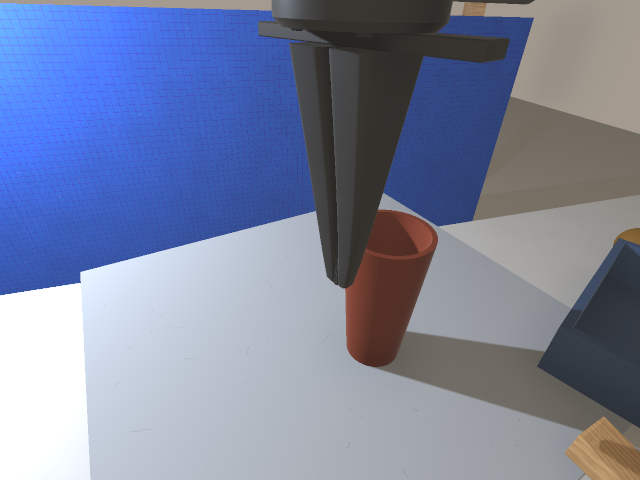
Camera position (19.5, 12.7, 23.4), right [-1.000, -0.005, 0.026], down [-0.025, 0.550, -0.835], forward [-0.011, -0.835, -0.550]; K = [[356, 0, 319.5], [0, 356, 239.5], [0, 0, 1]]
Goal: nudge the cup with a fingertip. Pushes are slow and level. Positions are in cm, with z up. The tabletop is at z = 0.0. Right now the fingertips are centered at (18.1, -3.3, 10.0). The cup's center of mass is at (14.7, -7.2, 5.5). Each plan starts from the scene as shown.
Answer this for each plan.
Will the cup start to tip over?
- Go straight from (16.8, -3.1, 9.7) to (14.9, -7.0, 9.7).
Yes.
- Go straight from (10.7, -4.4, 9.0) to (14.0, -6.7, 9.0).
Yes.
